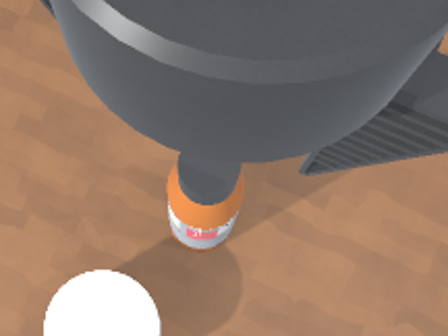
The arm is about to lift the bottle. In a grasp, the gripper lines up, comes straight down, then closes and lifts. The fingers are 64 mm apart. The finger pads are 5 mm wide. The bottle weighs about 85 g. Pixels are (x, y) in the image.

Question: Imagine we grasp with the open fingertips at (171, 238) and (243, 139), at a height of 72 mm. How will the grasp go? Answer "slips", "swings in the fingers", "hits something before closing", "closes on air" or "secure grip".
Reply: secure grip
